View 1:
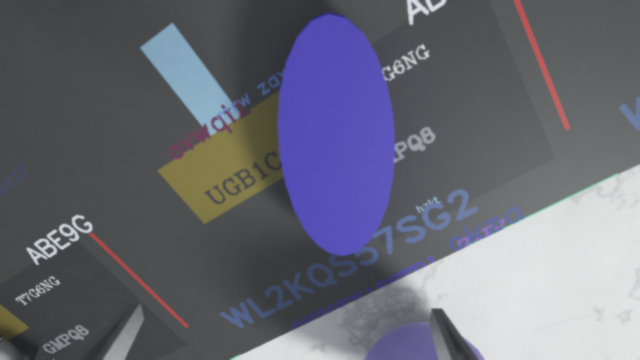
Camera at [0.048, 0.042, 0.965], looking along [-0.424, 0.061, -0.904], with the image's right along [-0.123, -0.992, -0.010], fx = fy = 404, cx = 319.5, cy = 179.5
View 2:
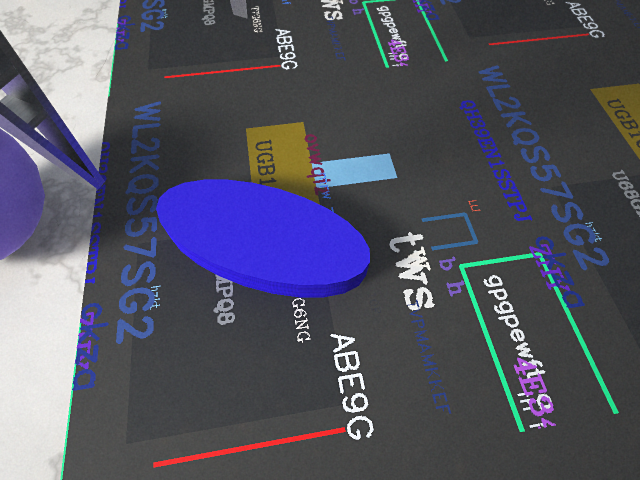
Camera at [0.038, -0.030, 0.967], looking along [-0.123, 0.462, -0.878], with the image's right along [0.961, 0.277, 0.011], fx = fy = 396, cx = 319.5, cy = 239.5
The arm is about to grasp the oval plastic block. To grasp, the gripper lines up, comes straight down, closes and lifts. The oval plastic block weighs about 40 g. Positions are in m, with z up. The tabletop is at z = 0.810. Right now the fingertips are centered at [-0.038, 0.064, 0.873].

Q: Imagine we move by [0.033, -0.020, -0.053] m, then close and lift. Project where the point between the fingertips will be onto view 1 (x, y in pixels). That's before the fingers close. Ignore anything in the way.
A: [336, 142]

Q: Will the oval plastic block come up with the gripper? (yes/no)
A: yes
